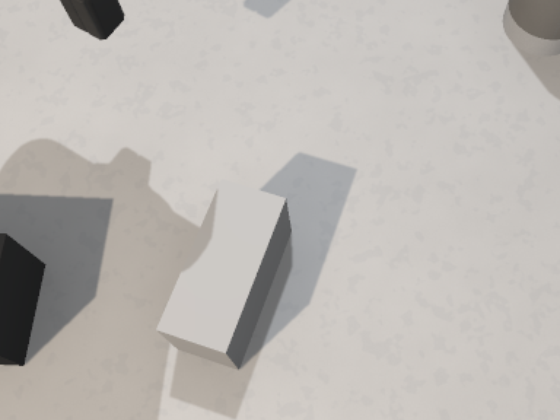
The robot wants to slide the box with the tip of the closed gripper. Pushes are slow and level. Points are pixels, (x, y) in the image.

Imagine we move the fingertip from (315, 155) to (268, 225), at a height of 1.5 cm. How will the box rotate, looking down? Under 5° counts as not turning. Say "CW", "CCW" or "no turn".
no turn
